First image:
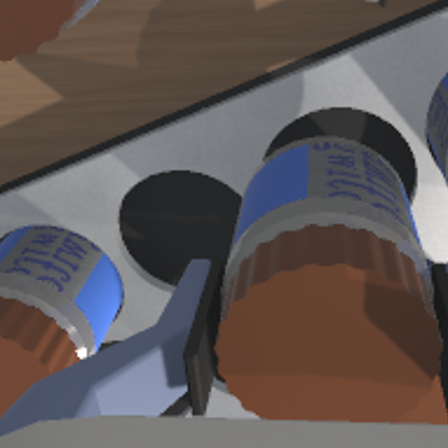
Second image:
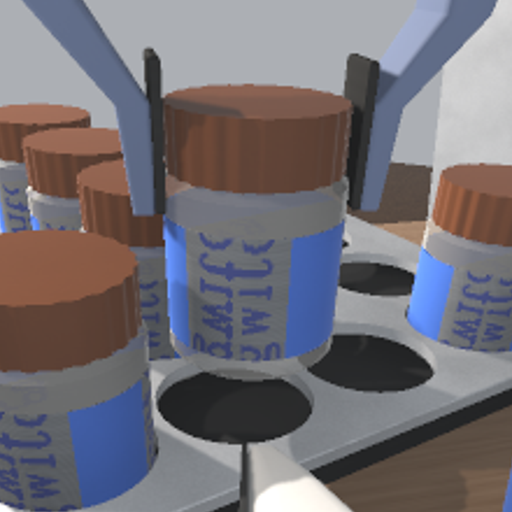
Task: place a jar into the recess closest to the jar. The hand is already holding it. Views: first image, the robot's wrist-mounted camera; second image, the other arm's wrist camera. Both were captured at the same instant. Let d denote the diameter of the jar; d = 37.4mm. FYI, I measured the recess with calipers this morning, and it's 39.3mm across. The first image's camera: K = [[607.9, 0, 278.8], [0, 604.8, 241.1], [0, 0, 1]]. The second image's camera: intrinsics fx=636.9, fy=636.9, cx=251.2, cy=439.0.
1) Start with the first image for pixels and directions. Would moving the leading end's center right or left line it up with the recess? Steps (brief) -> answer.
Leading end at (323, 210), recess at (337, 183)
Gap along the axis ≈ 14.7 mm
Pushed straight in, it lands at (324, 183)
Its miss has a component of 13.7 px left
Scale that way ≈ 4.02 px/mm
Offset = 13.7 / 4.02 = 3.4 mm
Final answer: right

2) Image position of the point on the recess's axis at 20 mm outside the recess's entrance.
(339, 221)

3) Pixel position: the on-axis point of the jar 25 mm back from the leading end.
(325, 269)

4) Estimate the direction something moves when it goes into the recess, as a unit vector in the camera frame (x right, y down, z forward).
[0.07, -0.50, 0.86]

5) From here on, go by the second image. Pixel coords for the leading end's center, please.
(251, 342)

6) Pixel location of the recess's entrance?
(235, 396)

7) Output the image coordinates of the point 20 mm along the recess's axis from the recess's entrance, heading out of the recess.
(237, 323)

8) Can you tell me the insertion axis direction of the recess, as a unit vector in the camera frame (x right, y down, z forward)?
[-0.04, 0.80, 0.60]

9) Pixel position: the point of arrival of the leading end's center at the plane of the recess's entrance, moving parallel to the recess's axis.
(248, 395)
